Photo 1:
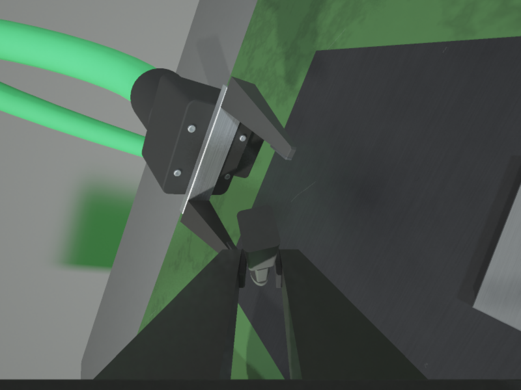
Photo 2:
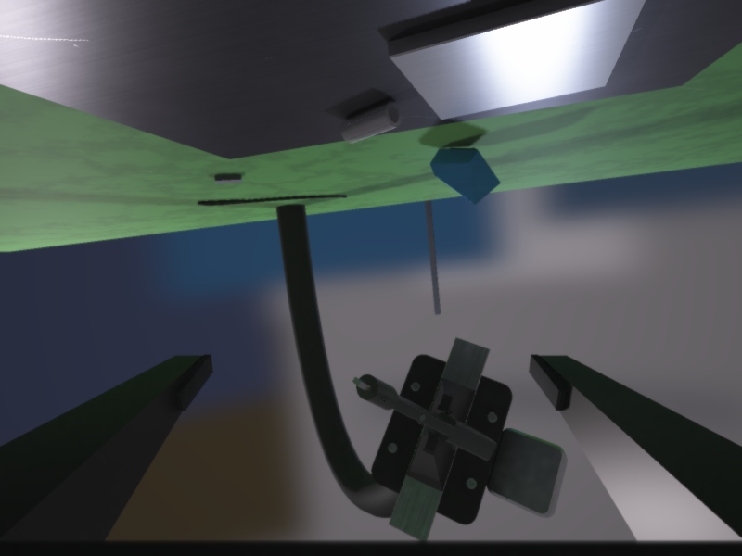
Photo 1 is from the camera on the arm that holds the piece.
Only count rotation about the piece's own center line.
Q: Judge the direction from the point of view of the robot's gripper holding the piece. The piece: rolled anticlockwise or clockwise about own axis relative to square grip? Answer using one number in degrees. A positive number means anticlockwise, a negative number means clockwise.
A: 13
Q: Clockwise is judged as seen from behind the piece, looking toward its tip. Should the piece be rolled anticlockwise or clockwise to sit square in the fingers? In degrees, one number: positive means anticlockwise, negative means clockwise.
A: -13
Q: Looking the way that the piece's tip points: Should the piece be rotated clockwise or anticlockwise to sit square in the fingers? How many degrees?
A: 13 degrees clockwise
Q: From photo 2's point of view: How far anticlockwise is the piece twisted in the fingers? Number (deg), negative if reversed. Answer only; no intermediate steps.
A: -13
